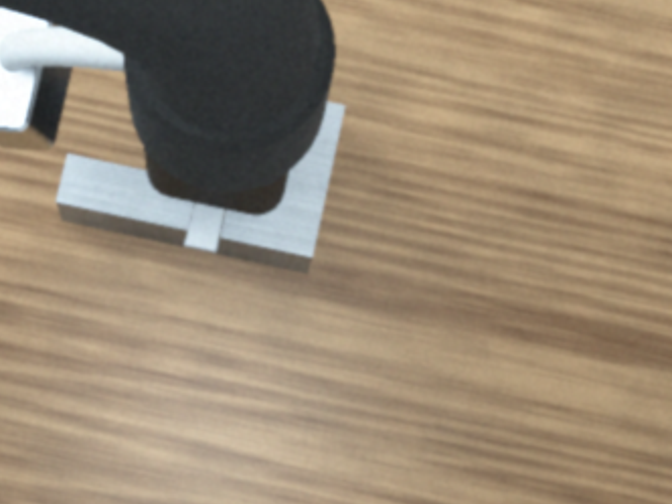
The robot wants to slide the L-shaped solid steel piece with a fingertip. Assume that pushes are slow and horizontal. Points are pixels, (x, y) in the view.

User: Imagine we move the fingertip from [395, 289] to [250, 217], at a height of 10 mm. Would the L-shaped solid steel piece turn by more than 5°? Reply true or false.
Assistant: false
